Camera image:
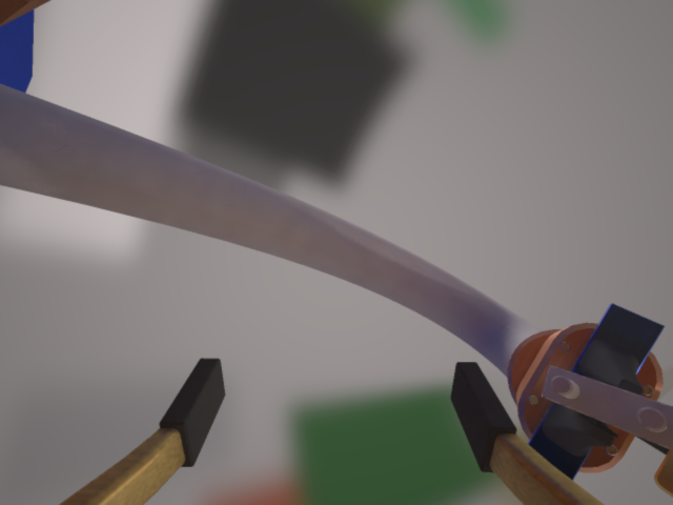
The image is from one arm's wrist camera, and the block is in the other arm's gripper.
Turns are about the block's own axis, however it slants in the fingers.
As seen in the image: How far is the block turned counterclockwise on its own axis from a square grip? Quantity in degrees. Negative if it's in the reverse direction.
13
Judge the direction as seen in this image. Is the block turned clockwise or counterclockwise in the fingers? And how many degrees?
13° counterclockwise
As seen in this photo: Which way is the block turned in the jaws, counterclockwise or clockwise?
counterclockwise
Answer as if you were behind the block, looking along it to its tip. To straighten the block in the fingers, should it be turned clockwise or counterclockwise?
counterclockwise
